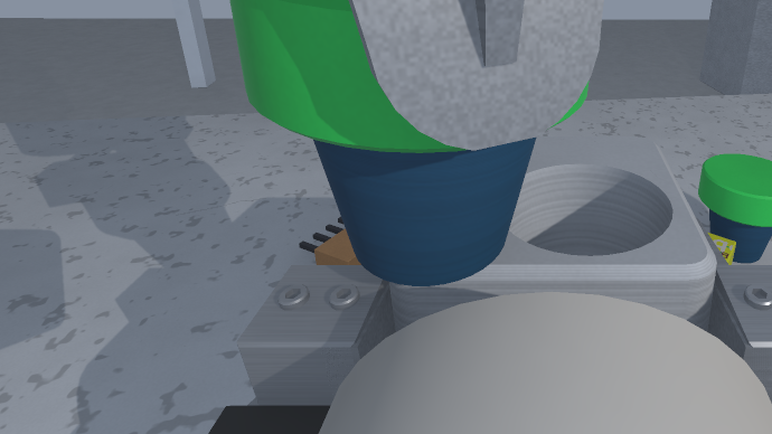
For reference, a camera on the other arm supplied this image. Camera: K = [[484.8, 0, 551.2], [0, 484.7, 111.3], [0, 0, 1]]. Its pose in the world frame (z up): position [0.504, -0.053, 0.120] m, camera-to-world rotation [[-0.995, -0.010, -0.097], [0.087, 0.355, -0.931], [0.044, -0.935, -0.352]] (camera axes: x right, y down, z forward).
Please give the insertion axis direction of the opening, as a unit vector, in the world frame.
[-0.04, 0.02, -1.00]

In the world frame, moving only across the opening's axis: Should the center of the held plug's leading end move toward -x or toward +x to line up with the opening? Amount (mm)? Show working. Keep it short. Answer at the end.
Move to the right ≈ 27.8 mm, along [-1.00, 0.00, 0.04]
Move further from the camera ≈ 10.1 mm, along [0.00, -1.00, -0.02]
x: 27.8 × -1.0 + 10.1 × 0.0 = -27.8 mm
Final answer: 27.8 mm -x

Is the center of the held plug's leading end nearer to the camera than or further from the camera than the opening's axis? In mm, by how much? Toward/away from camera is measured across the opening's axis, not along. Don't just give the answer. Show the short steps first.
Leading end at x=432, y=231, opening at x=583, y=202
Gap along the axis ≈ 1.6 mm
Pushed straight in, it lands at x=433, y=239
Its miss has a component of 30.0 px nearer to the camera
Scale that way ≈ 2.96 px/mm
Offset = 30.0 / 2.96 = 10.1 mm
Final answer: 10.1 mm nearer

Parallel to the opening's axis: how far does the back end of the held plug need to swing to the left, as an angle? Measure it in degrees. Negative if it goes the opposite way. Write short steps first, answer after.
Leading end at x=432, y=231
10 mm back along its center line: x=431, y=182
If it were straight, that would be at x=427, y=180
The difference has a component of 5.1 px to the right
At about 6.21 px/mm, that's 5.1 / 6.21 = 0.8 mm
Its back end leans asin(0.8 / 10) = 5° that way, so its leading end points to the left
Final answer: 5

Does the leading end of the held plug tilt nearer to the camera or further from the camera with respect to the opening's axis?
further

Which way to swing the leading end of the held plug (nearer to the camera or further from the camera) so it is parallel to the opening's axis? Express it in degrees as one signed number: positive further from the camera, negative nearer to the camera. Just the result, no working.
-4

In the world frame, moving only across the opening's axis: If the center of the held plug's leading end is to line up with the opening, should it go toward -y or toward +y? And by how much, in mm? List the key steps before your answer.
Move to the right ≈ 27.8 mm, along [-1.00, 0.00, 0.04]
Move further from the camera ≈ 10.1 mm, along [0.00, -1.00, -0.02]
y: 27.8 × 0.0 + 10.1 × -1.0 = -10.1 mm
Final answer: 10.1 mm -y

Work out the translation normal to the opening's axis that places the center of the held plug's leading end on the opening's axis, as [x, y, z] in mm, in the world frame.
[-27.8, -10.2, 1.0]

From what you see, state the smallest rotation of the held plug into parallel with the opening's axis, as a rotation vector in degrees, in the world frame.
[4, 5, 0]
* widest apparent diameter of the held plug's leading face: 154 px
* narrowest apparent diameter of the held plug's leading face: 94 px
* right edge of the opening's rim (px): x=668, y=198
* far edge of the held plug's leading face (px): x=441, y=190
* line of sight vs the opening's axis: 60 degrees
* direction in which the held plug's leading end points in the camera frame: [-0.09, 0.91, 0.40]
